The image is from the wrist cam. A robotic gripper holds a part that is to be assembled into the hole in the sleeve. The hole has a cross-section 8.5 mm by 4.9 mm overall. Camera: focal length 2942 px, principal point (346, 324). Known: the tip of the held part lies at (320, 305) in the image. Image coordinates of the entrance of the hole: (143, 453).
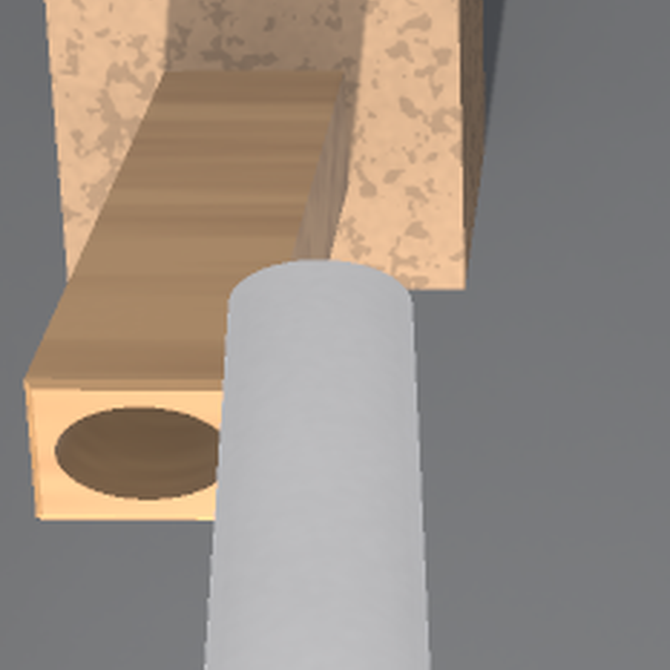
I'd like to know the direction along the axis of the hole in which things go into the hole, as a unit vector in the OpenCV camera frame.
[0.09, -0.40, 0.91]
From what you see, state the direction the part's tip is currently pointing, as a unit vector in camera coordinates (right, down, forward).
[0.00, -0.49, 0.87]
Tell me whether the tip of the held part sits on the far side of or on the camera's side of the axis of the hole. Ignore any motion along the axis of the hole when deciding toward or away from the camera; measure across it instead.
camera's side
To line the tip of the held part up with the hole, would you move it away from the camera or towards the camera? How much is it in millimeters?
away, 11.0 mm
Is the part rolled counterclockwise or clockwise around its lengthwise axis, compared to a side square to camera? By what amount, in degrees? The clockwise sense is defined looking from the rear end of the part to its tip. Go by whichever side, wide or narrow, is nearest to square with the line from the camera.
0°
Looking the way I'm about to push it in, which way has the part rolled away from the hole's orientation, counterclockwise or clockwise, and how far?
Clockwise, 3°.
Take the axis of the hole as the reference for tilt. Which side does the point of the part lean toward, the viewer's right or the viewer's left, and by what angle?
The viewer's left, 7°
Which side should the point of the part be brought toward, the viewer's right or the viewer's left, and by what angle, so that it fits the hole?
The viewer's right, 7°
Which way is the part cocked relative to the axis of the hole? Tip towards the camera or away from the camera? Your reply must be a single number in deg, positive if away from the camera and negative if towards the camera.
-4
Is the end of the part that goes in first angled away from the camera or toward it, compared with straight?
toward
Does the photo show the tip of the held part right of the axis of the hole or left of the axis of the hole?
right
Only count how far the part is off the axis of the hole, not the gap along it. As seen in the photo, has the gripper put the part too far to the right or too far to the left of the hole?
It has put it too far to the right.
